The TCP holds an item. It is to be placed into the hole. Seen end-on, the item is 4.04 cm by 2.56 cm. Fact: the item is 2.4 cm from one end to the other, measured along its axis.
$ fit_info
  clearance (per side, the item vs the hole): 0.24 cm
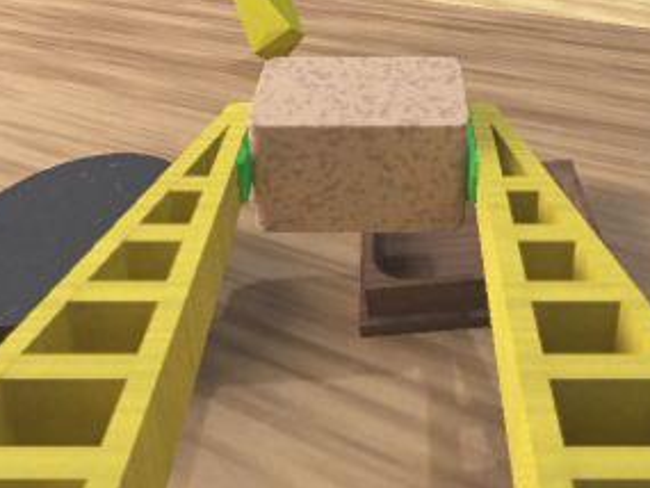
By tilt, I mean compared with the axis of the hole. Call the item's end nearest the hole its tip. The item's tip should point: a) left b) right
b

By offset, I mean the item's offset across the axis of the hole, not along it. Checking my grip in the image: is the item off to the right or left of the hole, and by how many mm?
Left, 25 mm

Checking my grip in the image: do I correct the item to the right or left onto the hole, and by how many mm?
Right, 25 mm

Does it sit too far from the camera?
No.

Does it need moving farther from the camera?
Yes.
